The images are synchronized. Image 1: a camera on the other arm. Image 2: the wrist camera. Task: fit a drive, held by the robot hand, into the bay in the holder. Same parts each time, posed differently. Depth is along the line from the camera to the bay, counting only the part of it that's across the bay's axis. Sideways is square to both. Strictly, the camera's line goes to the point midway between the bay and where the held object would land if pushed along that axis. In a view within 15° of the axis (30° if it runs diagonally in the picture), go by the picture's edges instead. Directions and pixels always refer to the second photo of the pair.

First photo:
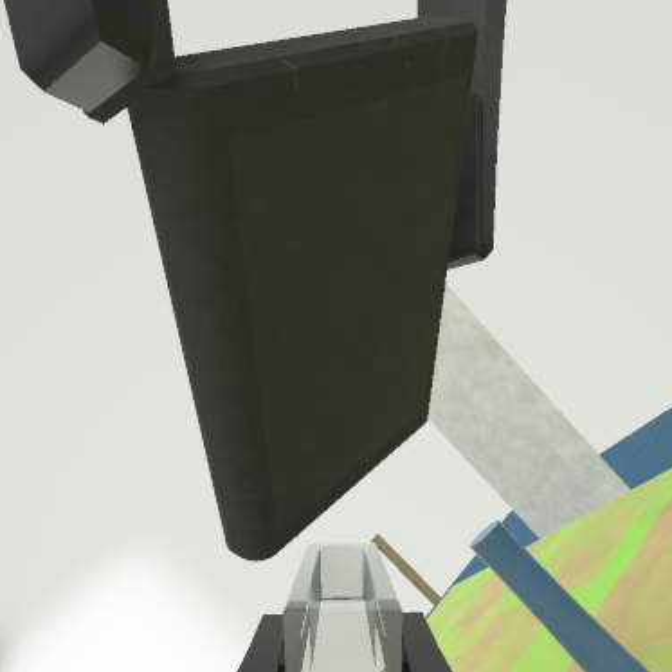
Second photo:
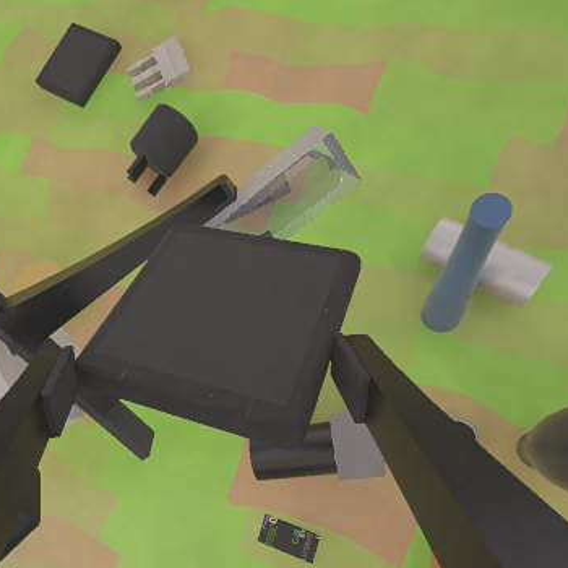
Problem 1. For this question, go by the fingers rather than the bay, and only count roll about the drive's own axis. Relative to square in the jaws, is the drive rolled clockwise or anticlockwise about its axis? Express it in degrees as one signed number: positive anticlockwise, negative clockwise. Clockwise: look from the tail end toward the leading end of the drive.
4.6

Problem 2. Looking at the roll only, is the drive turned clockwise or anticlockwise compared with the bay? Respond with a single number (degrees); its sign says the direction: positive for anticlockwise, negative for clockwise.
-36.6

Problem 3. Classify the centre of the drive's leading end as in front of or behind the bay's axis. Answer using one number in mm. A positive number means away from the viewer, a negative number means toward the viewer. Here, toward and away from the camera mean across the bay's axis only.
0.0

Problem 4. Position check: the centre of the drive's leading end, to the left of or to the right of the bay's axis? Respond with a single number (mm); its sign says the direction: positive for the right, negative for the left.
-3.1

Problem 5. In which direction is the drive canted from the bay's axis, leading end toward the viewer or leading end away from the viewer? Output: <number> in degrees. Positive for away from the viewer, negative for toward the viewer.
-6.3

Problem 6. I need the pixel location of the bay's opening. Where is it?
(260,225)

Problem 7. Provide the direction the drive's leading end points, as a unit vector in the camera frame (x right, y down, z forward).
[0.39, -0.72, 0.57]

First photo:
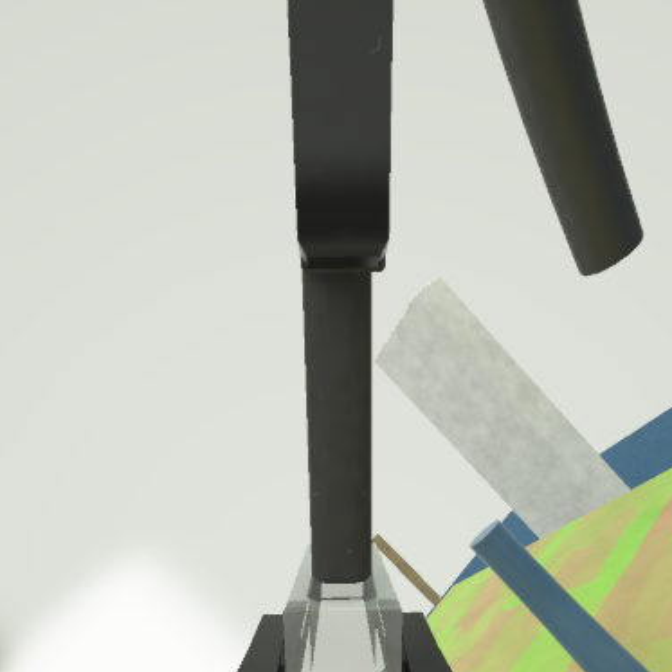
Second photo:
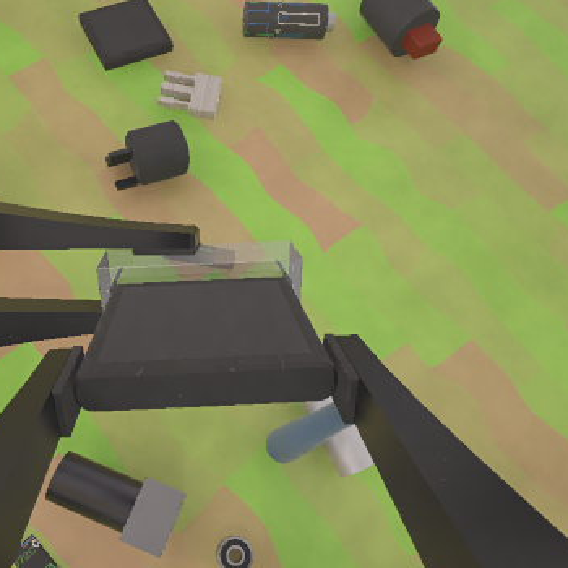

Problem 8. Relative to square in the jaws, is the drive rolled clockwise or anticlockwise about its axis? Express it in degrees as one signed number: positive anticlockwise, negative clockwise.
0.0

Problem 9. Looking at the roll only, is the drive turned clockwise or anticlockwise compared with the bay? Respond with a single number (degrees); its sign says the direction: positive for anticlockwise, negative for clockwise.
0.0

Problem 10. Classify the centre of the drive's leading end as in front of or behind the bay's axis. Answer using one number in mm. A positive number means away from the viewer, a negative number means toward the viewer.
0.0

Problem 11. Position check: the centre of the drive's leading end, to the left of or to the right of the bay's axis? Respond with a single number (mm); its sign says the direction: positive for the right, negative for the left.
0.0

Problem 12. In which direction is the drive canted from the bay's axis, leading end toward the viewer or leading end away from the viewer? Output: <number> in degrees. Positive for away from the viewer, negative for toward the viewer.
0.0

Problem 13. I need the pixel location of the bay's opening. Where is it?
(200,291)

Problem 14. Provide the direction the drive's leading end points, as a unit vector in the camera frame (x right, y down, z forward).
[-0.01, -0.44, 0.90]

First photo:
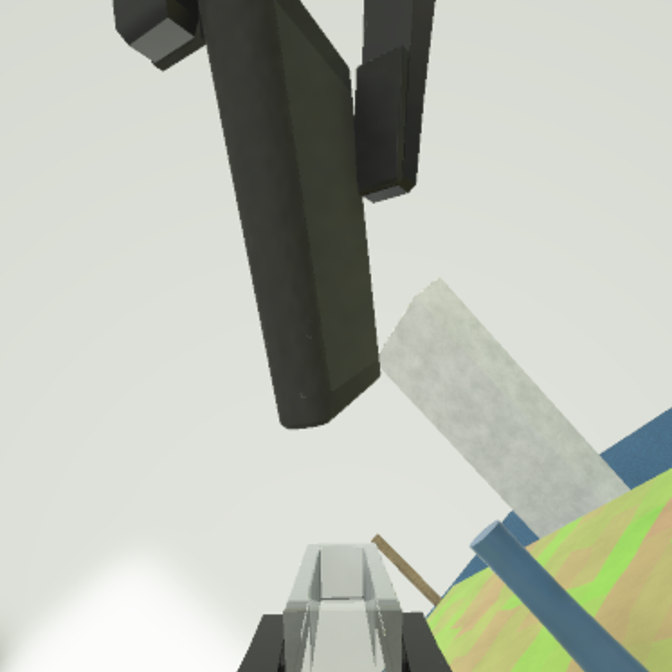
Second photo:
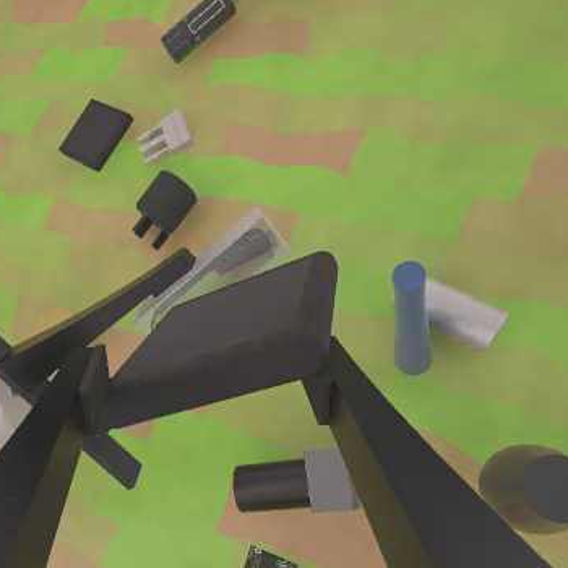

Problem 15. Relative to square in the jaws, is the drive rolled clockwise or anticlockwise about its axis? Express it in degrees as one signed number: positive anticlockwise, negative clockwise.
23.7

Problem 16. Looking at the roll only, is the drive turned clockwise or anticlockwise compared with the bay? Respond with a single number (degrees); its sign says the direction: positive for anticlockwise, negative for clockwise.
-14.8

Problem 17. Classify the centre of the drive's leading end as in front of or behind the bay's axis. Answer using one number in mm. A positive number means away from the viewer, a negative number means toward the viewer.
-9.1

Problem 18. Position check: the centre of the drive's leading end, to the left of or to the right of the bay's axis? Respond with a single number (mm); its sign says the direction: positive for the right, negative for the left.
13.5

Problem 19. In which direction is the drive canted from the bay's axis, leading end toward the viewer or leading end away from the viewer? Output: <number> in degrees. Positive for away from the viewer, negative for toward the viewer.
-1.0

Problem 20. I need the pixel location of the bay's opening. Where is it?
(210,290)

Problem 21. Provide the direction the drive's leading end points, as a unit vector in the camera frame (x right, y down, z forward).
[0.28, -0.44, 0.85]

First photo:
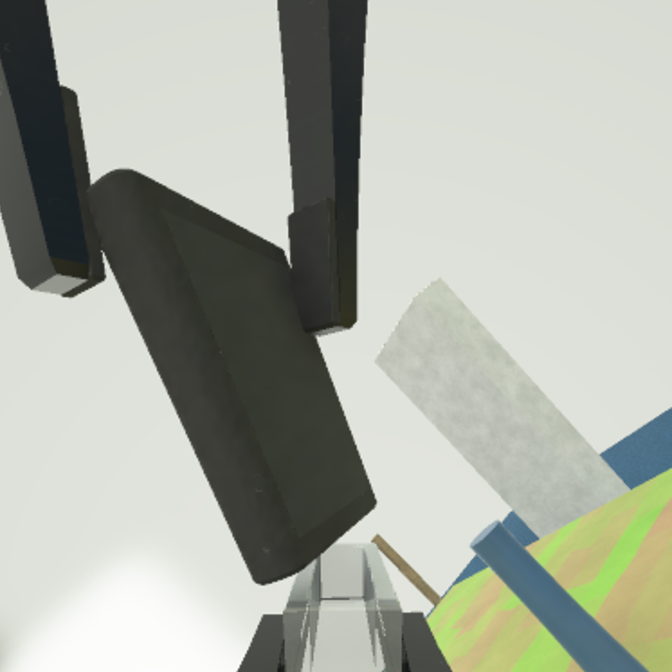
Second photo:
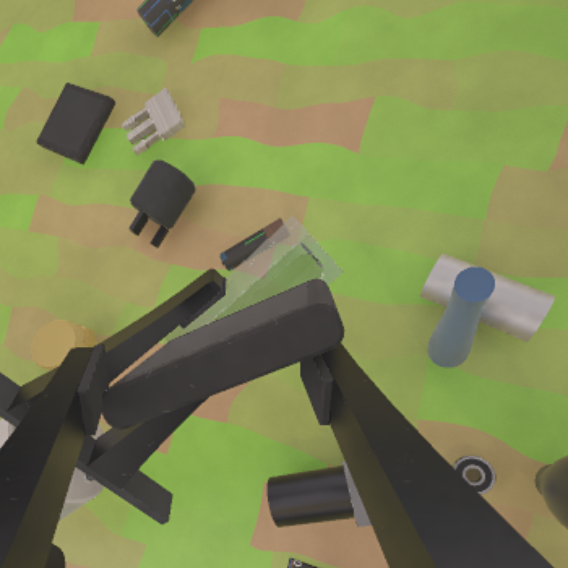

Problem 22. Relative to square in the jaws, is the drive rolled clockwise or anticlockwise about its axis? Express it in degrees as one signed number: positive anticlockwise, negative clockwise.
22.2

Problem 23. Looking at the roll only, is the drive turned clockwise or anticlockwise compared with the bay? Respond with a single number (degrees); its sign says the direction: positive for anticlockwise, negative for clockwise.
-18.4

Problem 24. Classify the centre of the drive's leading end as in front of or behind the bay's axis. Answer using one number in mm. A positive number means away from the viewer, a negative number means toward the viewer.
-2.1

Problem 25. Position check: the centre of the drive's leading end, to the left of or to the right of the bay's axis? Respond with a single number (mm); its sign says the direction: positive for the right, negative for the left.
-1.9

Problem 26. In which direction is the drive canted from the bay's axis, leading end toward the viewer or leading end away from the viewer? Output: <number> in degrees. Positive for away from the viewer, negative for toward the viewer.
18.7

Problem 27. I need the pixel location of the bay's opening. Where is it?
(250,320)

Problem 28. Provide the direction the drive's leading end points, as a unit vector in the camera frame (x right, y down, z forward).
[0.21, -0.22, 0.95]
